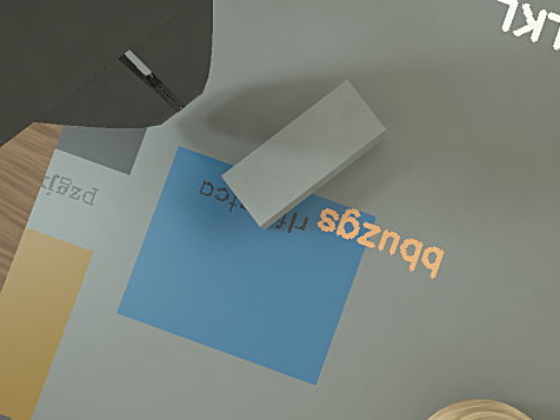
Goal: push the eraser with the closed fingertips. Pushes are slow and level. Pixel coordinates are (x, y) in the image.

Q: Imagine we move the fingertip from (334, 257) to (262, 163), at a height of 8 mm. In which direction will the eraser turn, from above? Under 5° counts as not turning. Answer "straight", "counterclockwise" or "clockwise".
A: clockwise
